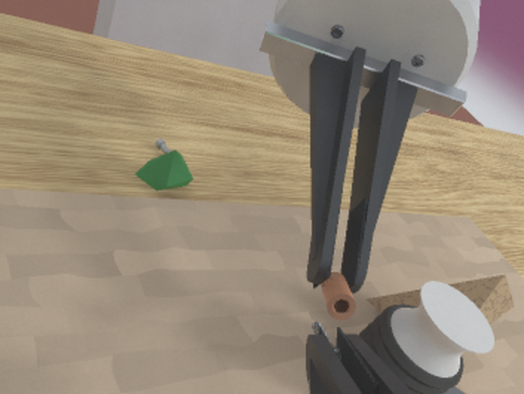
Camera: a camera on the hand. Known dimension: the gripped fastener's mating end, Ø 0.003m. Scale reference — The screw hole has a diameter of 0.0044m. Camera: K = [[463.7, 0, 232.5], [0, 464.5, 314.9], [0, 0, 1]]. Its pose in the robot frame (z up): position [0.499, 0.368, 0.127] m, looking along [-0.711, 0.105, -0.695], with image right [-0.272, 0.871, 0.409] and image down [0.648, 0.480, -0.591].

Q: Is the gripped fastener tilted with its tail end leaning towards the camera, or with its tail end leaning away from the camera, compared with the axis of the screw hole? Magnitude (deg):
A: Can't tell exactly from this view: somewhere between 7 deg towards and 31 deg away. I'd look again from closer, or from another side.

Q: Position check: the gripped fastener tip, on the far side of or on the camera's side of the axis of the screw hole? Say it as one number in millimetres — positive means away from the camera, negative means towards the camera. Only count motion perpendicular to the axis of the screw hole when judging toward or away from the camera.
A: 3.4

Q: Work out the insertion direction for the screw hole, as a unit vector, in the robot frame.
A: [-0.92, 0.00, -0.38]

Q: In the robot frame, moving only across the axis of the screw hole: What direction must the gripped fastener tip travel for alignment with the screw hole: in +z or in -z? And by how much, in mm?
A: +z, 8.0 mm

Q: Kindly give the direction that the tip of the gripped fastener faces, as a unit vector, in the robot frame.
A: [-0.88, -0.07, -0.48]

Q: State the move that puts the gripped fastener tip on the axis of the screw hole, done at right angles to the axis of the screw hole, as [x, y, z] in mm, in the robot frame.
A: [-3.3, 3.6, 8.0]
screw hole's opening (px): (341,307)
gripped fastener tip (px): (316,325)
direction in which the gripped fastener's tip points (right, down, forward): [-0.02, -0.32, 0.95]
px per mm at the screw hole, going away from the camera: 3.0
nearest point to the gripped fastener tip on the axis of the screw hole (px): (342,308)
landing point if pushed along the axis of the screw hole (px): (316,323)
